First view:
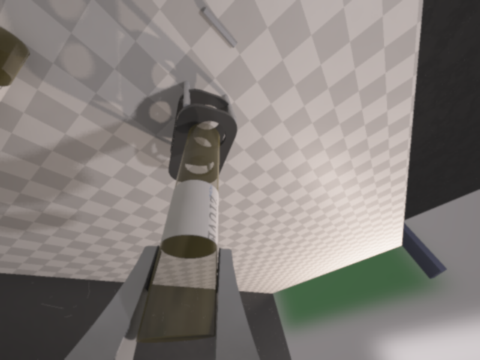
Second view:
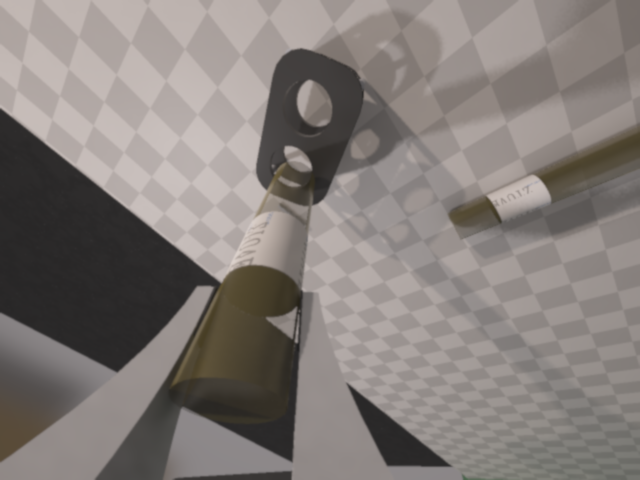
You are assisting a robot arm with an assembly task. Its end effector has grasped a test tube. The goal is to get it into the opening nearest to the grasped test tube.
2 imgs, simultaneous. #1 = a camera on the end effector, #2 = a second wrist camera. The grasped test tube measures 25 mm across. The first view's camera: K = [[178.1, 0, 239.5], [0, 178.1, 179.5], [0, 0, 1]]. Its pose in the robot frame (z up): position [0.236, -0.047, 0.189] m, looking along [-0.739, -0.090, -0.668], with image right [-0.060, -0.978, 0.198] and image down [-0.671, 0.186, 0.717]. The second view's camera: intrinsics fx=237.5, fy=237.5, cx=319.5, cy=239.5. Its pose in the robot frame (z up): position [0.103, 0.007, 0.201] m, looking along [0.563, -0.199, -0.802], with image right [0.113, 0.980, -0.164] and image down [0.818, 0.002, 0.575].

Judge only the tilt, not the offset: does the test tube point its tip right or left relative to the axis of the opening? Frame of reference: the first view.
right

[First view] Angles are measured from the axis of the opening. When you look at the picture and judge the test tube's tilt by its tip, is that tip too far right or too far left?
The tip is too far right.

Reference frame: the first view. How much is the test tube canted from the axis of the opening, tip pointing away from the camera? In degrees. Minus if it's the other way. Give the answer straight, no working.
1

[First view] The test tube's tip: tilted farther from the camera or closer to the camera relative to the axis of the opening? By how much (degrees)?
1° farther

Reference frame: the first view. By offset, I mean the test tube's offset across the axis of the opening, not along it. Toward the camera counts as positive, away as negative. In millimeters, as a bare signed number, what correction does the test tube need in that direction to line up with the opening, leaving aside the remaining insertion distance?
-5

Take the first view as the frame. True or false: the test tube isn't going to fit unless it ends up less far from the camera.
False

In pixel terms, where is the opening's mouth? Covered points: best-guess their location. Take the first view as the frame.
(209, 136)

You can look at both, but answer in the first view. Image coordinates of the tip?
(204, 136)

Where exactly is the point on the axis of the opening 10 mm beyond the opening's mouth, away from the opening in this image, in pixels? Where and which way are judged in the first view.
(210, 143)

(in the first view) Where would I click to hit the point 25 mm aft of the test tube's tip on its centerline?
(201, 155)

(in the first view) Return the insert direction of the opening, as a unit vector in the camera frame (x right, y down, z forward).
[-0.20, -0.72, 0.67]

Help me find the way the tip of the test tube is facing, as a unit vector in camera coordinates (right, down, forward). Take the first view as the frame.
[-0.07, -0.71, 0.70]

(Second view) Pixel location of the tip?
(295, 180)

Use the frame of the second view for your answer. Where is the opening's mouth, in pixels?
(290, 168)

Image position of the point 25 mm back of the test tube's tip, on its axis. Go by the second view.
(289, 198)

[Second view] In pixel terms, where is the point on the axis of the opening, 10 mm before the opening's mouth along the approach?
(286, 174)

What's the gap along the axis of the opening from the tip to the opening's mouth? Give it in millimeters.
7 mm

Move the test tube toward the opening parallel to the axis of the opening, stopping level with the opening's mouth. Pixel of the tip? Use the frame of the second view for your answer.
(297, 176)

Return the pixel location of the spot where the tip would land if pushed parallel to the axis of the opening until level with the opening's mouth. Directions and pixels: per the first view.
(203, 132)

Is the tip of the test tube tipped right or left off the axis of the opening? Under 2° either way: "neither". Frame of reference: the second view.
left

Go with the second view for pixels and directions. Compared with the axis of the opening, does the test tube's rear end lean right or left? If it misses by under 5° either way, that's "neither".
right
